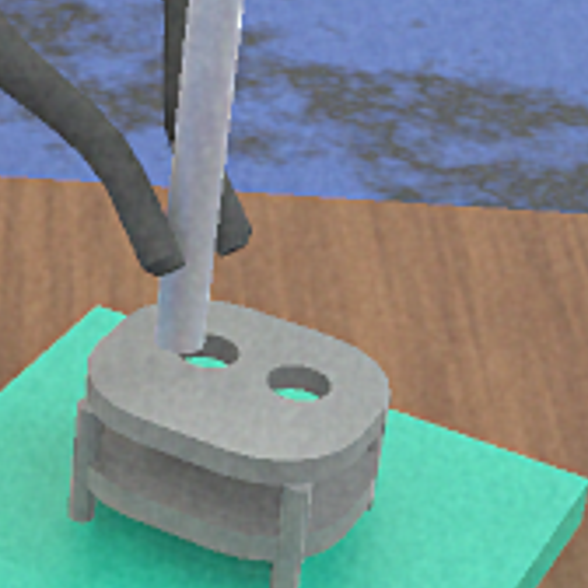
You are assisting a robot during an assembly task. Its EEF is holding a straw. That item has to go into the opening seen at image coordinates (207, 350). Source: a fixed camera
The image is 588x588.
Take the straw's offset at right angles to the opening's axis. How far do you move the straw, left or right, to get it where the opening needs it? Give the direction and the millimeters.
5 mm right
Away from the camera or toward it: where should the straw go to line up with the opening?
Away from it
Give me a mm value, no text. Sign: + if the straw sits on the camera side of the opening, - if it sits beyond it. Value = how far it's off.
11
